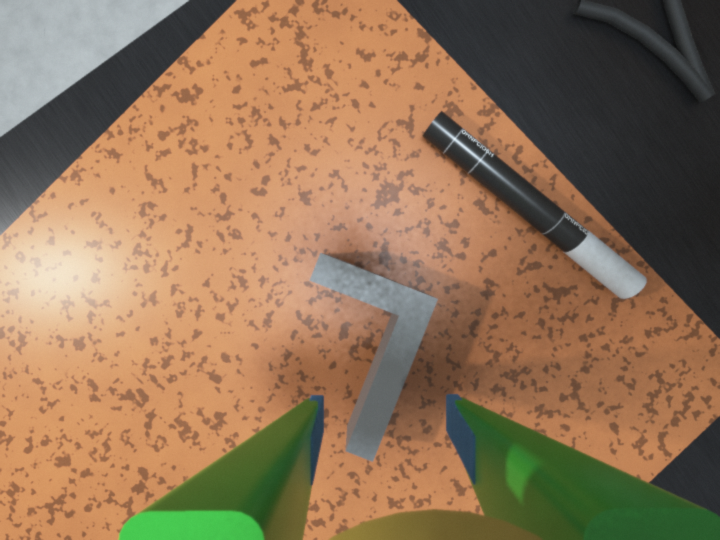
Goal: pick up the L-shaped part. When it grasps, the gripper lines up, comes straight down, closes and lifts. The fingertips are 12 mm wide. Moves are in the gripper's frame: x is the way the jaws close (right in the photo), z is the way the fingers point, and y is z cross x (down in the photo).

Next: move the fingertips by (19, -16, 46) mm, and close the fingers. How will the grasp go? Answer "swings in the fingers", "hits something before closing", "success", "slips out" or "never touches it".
success

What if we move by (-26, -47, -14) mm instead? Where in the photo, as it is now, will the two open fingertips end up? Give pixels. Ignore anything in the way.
(246, 300) and (382, 299)

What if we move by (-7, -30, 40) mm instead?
(317, 323) and (413, 322)

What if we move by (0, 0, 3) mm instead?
(324, 410) and (444, 409)

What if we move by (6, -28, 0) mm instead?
(338, 344) and (460, 343)

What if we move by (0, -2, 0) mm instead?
(324, 407) and (445, 406)

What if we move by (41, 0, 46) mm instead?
(410, 376) and (503, 376)
